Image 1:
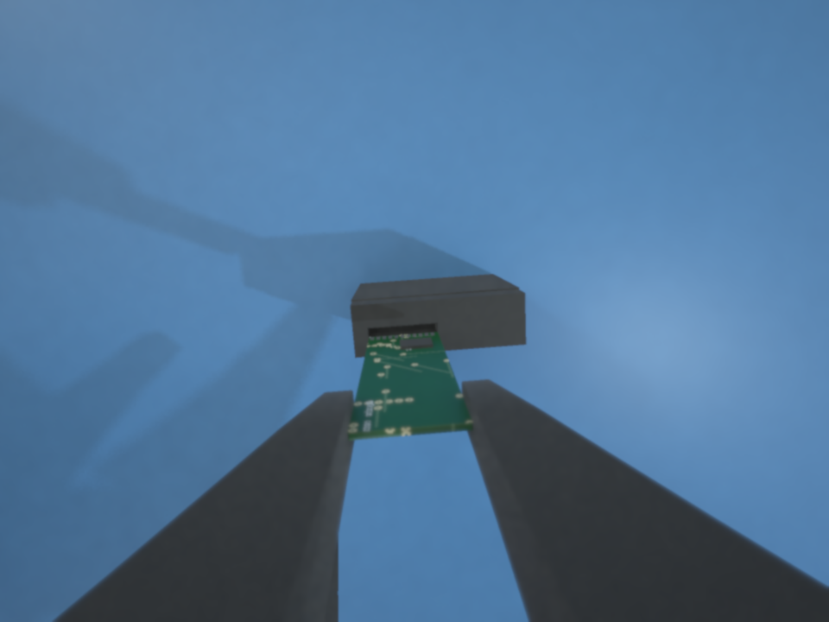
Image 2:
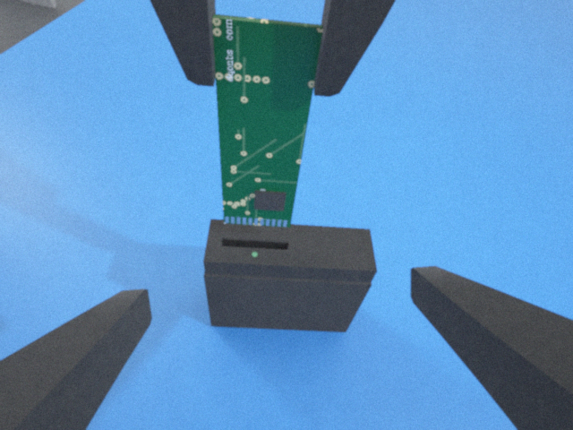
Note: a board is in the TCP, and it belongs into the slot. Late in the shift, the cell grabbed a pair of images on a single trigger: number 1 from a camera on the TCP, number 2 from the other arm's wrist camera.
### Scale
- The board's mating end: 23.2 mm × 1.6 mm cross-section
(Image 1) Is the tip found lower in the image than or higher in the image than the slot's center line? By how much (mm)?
0.6 mm higher

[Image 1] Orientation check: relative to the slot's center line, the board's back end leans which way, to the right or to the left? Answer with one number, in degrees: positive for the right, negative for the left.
0

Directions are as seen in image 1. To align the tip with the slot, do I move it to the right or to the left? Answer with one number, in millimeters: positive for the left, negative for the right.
0.2
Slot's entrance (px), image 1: [402, 330]
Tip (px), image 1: [403, 336]
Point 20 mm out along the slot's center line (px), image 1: [403, 345]
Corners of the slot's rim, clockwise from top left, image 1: [367, 328], [436, 323], [436, 332], [368, 337]
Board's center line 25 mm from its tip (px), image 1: [405, 359]
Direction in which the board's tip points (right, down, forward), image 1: [-0.04, -0.20, 0.98]
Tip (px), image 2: [257, 223]
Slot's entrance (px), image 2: [255, 243]
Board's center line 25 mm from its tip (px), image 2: [260, 172]
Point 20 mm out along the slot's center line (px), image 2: [257, 209]
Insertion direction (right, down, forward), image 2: [-0.09, 0.63, 0.77]
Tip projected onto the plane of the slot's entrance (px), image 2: [256, 242]
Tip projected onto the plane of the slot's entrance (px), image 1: [403, 328]
